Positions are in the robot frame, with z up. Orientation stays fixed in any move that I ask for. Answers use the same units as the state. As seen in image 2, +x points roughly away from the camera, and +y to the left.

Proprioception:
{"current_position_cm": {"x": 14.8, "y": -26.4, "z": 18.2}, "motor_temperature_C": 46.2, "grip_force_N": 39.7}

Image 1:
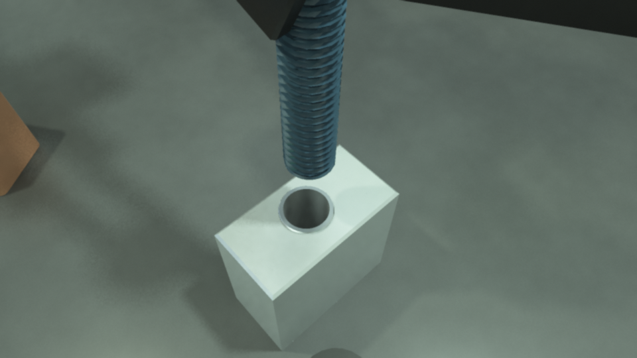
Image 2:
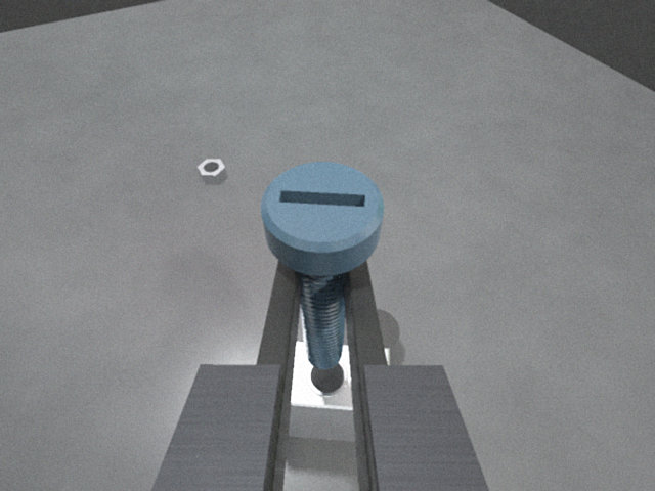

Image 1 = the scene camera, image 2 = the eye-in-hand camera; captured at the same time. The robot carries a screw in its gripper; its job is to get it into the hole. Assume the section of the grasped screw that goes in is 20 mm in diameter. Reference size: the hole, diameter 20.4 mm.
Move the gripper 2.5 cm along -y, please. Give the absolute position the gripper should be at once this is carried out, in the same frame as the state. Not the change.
{"x": 14.8, "y": -28.9, "z": 18.2}
